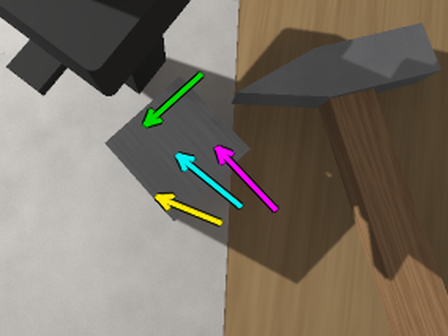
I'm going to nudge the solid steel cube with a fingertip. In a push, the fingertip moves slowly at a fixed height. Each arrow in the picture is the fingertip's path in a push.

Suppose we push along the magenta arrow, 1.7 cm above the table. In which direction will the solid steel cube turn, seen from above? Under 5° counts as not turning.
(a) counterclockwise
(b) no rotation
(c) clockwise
a
